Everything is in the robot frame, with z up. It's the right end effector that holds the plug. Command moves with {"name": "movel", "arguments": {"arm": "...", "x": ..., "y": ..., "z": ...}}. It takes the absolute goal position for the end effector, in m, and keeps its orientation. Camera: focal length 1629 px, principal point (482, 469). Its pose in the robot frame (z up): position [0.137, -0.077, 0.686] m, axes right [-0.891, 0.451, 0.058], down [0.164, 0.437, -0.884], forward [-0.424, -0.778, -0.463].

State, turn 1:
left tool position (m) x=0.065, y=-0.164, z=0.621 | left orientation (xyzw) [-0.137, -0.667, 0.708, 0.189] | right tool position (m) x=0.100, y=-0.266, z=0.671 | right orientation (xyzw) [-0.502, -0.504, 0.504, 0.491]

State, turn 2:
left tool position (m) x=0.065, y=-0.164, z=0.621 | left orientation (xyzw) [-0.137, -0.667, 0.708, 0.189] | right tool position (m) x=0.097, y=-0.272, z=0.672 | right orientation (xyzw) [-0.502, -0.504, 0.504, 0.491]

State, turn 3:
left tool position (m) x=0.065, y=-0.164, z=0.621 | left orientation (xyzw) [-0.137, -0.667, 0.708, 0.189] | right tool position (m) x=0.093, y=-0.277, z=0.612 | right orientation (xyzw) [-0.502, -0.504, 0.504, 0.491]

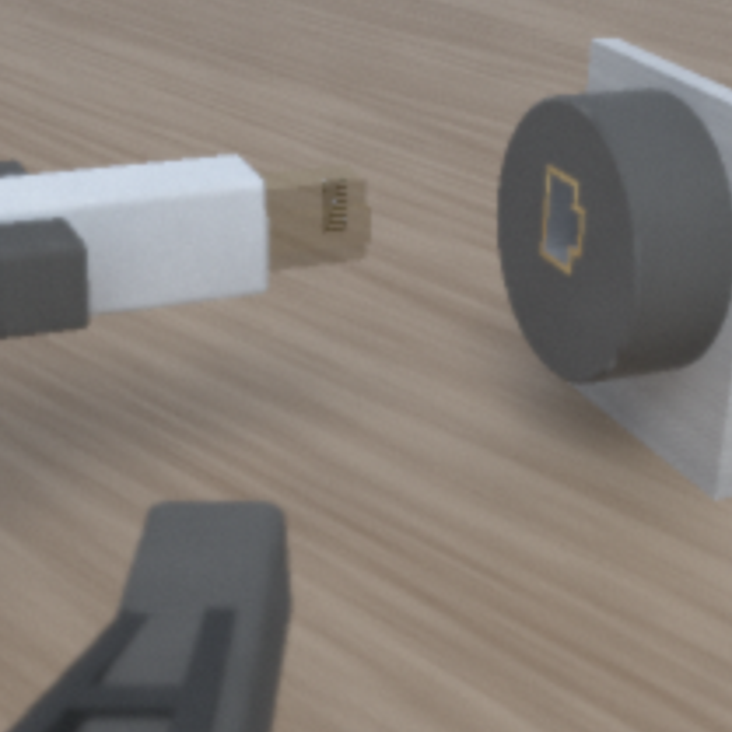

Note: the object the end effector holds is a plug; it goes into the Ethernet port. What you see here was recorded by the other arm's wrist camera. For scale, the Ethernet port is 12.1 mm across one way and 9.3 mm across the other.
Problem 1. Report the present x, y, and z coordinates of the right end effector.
x=0.093, y=-0.277, z=0.612

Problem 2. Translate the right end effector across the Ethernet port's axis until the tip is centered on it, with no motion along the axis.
{"name": "movel", "arguments": {"arm": "right", "x": 0.093, "y": -0.273, "z": 0.609}}
